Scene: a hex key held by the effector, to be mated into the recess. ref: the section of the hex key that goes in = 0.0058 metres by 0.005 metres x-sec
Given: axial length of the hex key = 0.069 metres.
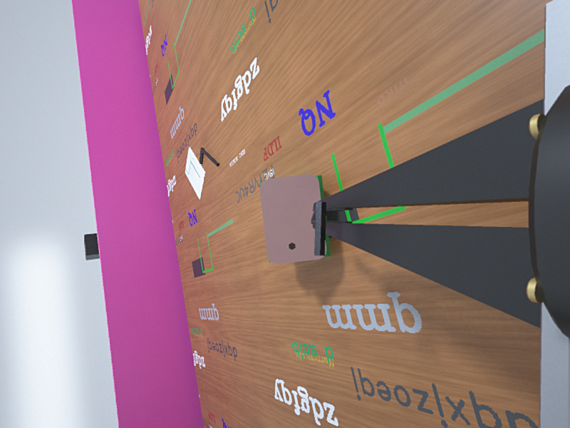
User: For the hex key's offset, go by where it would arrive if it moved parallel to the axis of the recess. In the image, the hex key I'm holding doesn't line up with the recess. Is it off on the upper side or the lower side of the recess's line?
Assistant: upper

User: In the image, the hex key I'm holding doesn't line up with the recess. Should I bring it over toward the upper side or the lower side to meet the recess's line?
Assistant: lower

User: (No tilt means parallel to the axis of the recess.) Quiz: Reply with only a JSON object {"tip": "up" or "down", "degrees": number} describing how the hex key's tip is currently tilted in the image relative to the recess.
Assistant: {"tip": "down", "degrees": 6}

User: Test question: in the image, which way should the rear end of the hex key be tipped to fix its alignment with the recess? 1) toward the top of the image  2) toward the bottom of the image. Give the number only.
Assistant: 2

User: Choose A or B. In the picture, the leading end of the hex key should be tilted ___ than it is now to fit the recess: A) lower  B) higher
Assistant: B

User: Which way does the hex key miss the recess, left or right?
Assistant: right

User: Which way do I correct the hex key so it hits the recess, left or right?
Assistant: left

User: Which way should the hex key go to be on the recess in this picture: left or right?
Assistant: left
